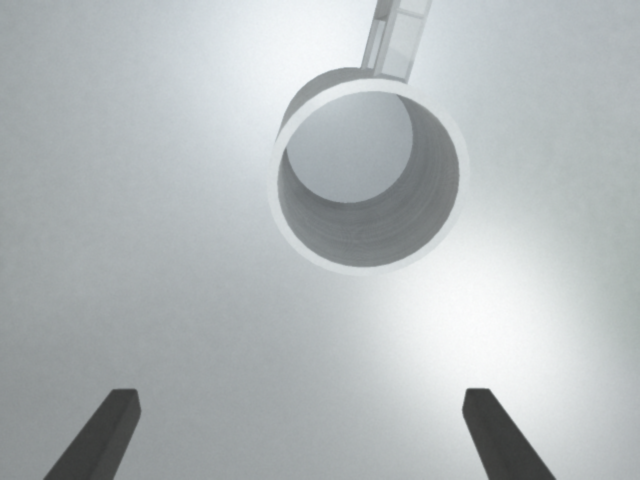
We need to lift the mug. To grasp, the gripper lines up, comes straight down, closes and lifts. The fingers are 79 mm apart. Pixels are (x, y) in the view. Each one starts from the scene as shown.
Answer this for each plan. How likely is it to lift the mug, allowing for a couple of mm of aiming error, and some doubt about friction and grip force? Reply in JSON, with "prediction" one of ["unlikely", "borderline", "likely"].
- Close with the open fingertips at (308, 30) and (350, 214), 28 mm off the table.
{"prediction": "unlikely"}
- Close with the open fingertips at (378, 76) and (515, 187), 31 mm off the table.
{"prediction": "unlikely"}
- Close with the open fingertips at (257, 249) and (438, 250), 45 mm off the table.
{"prediction": "unlikely"}
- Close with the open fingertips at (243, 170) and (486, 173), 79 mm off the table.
{"prediction": "unlikely"}
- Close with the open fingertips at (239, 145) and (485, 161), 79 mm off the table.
{"prediction": "unlikely"}
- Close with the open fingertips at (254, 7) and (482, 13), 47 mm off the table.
{"prediction": "likely"}
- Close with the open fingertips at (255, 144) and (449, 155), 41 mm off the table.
{"prediction": "likely"}
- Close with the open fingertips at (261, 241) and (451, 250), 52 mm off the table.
{"prediction": "unlikely"}
